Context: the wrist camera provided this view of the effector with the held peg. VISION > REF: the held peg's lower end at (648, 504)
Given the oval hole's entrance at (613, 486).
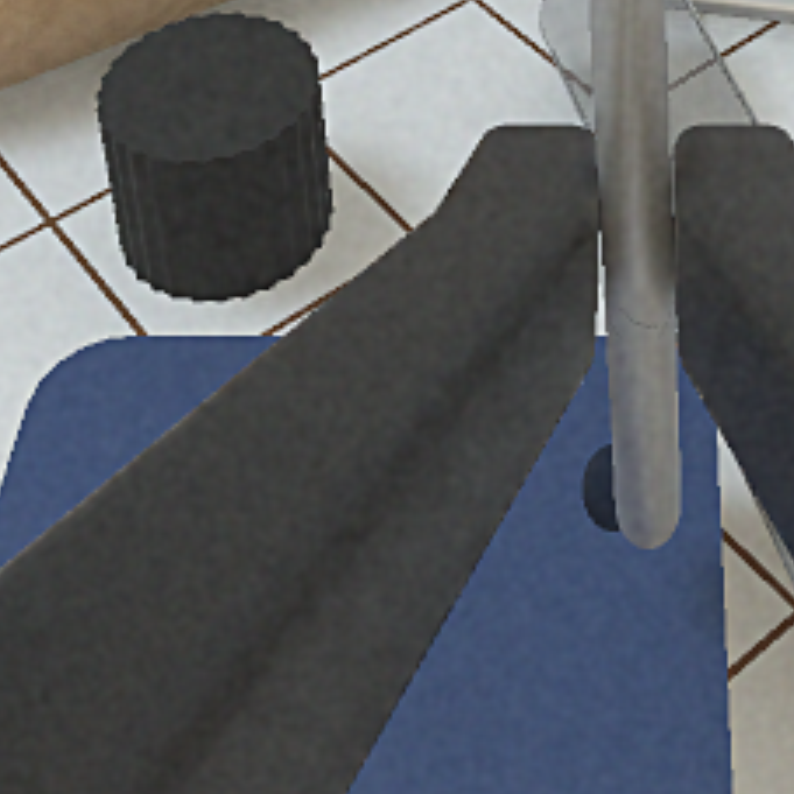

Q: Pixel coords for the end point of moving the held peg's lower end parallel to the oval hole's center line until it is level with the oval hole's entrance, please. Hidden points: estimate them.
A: (647, 579)
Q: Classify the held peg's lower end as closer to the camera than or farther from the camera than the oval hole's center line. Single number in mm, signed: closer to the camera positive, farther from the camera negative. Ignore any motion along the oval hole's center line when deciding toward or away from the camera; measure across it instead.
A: 9.3
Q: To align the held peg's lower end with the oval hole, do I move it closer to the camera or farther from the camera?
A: Farther
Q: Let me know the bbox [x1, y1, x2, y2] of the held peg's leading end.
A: [615, 459, 680, 550]
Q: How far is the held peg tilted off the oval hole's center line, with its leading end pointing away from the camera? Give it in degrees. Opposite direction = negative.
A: -1.0
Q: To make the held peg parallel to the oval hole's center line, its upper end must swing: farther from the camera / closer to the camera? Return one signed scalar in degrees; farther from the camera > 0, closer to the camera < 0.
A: -1.0
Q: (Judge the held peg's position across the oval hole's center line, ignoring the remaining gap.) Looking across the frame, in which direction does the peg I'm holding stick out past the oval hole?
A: To the right.
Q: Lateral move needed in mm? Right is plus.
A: -3.0 mm
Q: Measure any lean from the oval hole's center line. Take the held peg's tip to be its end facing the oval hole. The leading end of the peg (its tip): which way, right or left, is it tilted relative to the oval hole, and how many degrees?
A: Right, 1.8°
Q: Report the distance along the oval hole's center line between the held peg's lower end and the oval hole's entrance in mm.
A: 9.9 mm
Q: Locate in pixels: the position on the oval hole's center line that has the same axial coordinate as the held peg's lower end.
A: (613, 412)
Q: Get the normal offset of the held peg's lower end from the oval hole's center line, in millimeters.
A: 9.8
